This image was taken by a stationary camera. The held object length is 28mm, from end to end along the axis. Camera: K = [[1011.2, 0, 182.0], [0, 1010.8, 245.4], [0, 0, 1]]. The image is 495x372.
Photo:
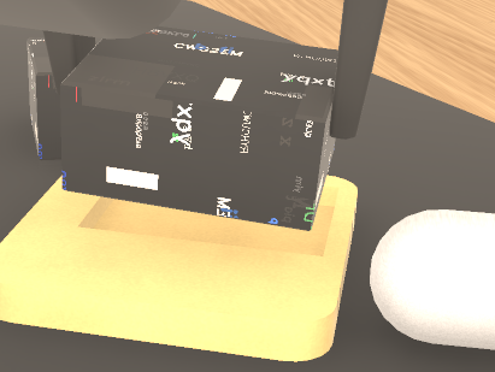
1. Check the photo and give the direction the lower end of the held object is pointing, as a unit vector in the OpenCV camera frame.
[-0.05, 0.85, 0.53]
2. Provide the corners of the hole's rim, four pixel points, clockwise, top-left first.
[125, 164], [339, 187], [323, 256], [77, 226]
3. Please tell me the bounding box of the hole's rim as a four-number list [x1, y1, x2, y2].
[77, 164, 339, 256]
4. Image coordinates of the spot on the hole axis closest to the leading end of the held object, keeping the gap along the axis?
[216, 162]
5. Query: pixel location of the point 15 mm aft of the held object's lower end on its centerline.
[207, 116]
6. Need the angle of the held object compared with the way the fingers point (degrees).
13
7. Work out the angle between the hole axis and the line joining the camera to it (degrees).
66
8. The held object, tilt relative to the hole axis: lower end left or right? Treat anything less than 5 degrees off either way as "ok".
ok
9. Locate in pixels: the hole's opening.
[214, 206]
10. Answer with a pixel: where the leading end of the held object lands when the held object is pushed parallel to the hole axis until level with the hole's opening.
[202, 215]
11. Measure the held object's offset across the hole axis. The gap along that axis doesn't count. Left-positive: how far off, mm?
3.0 mm
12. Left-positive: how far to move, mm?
-3.0 mm
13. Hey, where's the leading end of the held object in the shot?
[204, 171]
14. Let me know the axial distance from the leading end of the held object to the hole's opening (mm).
12.2
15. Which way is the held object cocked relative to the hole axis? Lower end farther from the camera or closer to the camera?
Farther
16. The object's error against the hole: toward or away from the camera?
Toward
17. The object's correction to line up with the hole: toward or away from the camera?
Away
